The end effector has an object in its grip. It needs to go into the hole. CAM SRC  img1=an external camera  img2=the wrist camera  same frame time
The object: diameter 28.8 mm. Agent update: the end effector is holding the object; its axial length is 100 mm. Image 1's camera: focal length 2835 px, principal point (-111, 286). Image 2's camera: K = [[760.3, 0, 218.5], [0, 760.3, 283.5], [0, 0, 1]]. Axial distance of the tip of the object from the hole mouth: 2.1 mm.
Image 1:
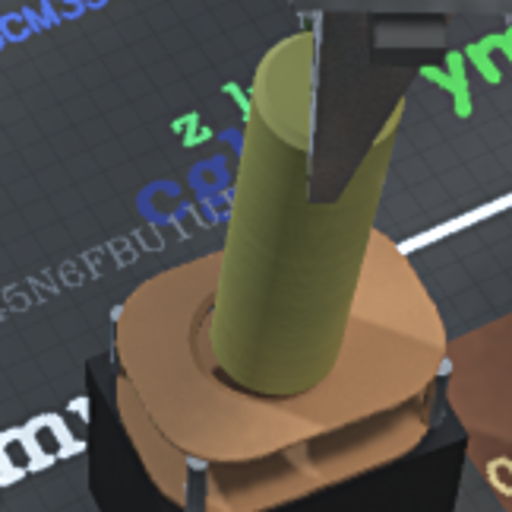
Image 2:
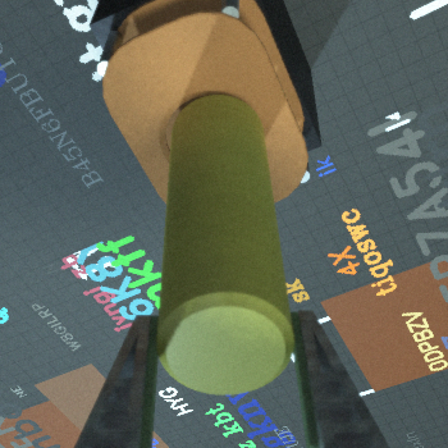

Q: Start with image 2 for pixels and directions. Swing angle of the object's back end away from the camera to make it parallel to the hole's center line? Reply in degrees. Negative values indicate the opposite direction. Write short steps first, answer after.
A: Tip at (217, 135)
50 mm back along its center line: (220, 222)
If it were straight, that would be at (212, 232)
The difference has a component of 10.0 px towards the camera
At about 3.1 px/mm, that's 10.0 / 3.1 = 3.2 mm
Its back end leans asin(3.2 / 50) = 4° that way, so its tip points away from the camera
Final answer: 4

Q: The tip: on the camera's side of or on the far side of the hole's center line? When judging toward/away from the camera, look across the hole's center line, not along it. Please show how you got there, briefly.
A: Image 2: tip at (217, 135), hole at (211, 139)
Image 1: tip at (274, 341), hole at (263, 338)
Let g be the gap along the axis, d the offset away from image 2's camera, and s the offset to the right in image 2
s ≈ 1.9 mm
In image 2 it looks -1.1 mm out along the axis: 0.5 g + 0.87 d - 0.01 s = -1.1
In image 1 it looks 2.6 mm across the axis (right is positive): -1.0 d + 0.02 s = 2.6
Solving: g = 2.3 mm, d = -2.6 mm
Final answer: camera's side

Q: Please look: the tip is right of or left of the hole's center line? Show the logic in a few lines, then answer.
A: Tip at (217, 135), hole at (211, 139)
Gap along the axis ≈ 2.1 mm
Pushed straight in, it lands at (217, 132)
Its miss has a component of 6.0 px right
Scale that way ≈ 3.18 px/mm
Offset = 6.0 / 3.18 = 1.9 mm
Final answer: right
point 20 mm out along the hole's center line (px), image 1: (266, 289)
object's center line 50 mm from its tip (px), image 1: (300, 223)
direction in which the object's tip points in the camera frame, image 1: [0.01, 0.50, 0.86]
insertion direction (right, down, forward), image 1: [0.07, 0.54, 0.84]
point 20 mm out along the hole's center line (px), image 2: (209, 173)
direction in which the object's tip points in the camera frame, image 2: [-0.02, -0.61, 0.80]
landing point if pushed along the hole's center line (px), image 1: (274, 346)
